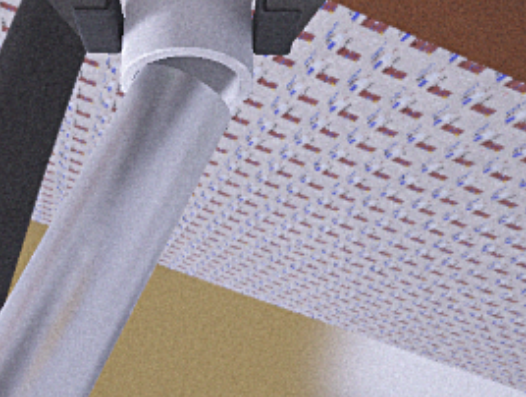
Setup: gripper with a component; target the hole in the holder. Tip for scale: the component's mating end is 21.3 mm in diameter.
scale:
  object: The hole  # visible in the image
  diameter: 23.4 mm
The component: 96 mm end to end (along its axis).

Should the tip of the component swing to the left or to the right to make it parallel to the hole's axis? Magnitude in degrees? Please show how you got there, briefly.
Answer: Tip at (184, 96)
50 mm back along its center line: (64, 318)
If it were straight, that would be at (177, 345)
The difference has a component of 116.7 px to the left
At about 5.52 px/mm, that's 116.7 / 5.52 = 21.1 mm
Its tail end leans asin(21.1 / 50) = 25° that way, so its tip points to the right
Answer: left, 25°
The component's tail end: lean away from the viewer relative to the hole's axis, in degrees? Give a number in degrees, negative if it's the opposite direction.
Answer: +4
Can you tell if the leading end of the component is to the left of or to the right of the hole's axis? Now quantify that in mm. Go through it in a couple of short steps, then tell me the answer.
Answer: Tip at (184, 96), hole at (186, 86)
Gap along the axis ≈ 4.7 mm
Pushed straight in, it lands at (184, 77)
Its miss has a component of 2.1 px to the left
Scale that way ≈ 4.74 px/mm
Offset = 2.1 / 4.74 = 0.4 mm
Answer: left, 0.4 mm
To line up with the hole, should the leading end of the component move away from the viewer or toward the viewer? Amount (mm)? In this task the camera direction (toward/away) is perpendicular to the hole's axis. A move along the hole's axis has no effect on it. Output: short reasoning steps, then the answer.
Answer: Tip at (184, 96), hole at (186, 86)
Gap along the axis ≈ 4.7 mm
Pushed straight in, it lands at (184, 77)
Its miss has a component of 9.6 px toward the viewer
Scale that way ≈ 2.49 px/mm
Offset = 9.6 / 2.49 = 3.9 mm
Answer: away, 3.9 mm
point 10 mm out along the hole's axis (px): (185, 128)
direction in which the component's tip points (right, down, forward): [0.44, -0.86, 0.25]
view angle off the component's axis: 67°
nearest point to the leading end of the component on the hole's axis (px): (186, 106)
